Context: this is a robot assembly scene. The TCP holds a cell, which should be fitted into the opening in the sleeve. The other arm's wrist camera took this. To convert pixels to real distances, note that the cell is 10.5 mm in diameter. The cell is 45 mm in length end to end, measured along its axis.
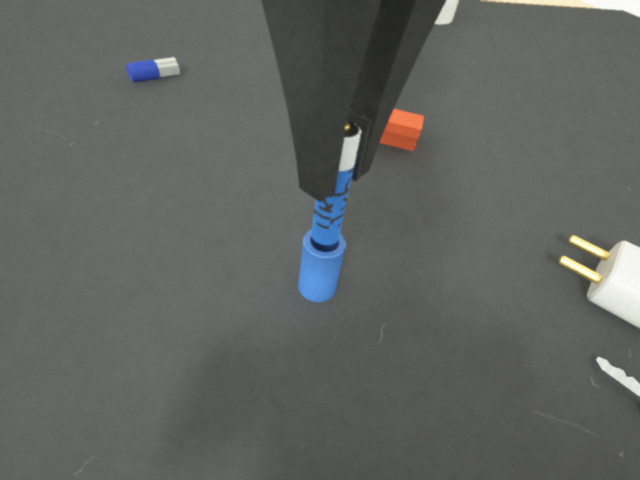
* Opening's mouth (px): (324, 241)
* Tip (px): (325, 235)
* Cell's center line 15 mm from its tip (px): (330, 204)
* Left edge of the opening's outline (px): (310, 238)
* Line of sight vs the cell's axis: 45°
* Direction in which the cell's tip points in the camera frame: [-0.11, 0.69, 0.71]
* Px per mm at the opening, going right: 2.7
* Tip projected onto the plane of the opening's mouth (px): (324, 240)
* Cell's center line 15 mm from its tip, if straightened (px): (330, 204)
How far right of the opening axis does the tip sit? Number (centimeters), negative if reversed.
0.0
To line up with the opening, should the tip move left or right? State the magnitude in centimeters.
0.0 cm
